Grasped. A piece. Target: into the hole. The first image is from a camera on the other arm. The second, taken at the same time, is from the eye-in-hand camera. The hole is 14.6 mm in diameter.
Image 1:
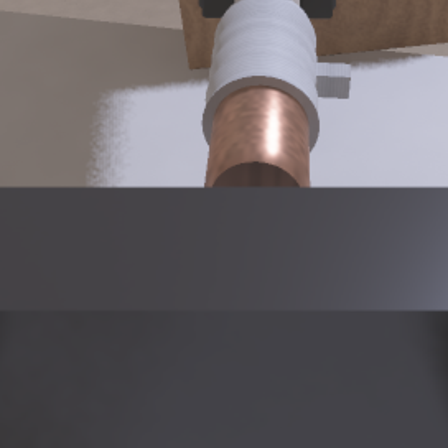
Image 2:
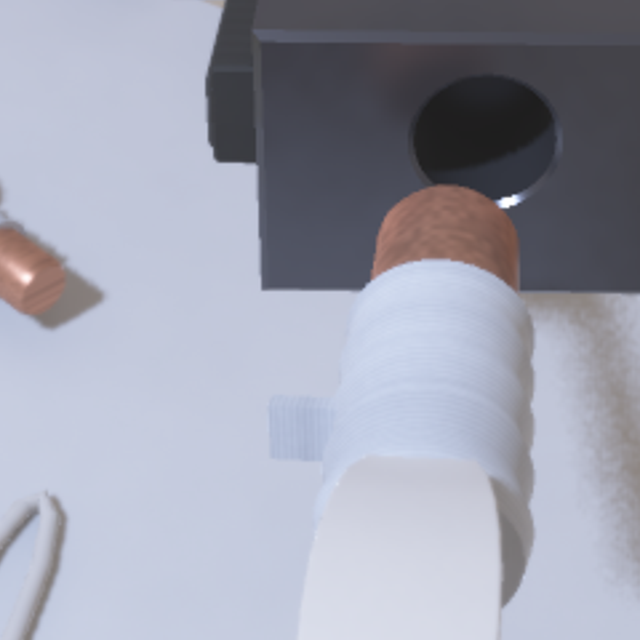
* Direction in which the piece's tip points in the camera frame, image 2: [0.08, -0.48, 0.87]
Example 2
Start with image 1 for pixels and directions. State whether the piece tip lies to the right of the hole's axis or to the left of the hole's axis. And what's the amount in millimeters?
3.9 mm right
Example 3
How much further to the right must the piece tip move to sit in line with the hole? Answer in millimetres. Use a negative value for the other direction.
-3.9
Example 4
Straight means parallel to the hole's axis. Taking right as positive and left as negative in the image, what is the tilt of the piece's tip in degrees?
-4°
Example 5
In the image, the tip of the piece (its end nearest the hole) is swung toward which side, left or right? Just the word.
left
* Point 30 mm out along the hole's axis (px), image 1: [222, 108]
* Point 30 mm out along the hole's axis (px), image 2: [502, 316]
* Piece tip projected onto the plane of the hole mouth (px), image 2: [445, 162]
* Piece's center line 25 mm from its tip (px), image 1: [262, 88]
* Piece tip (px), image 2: [449, 236]
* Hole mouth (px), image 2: [485, 143]
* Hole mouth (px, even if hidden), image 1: [225, 269]
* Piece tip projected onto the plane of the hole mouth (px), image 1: [261, 285]
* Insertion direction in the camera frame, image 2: [0.00, -0.46, 0.89]
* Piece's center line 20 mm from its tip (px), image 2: [437, 370]
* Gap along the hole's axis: 14.0 mm
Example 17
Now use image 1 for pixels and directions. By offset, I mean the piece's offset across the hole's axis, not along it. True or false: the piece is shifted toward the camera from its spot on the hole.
False
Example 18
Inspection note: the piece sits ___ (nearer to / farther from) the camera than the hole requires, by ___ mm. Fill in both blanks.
Farther from, 2.5 mm
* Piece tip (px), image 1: [256, 199]
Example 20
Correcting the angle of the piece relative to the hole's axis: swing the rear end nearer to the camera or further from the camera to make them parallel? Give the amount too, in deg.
1° nearer
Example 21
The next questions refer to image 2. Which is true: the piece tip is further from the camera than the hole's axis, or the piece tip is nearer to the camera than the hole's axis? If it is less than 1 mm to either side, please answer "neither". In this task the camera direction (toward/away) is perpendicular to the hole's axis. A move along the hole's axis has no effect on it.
Further
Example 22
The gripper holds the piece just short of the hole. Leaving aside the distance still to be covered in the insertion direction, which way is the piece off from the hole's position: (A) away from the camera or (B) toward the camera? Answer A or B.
A
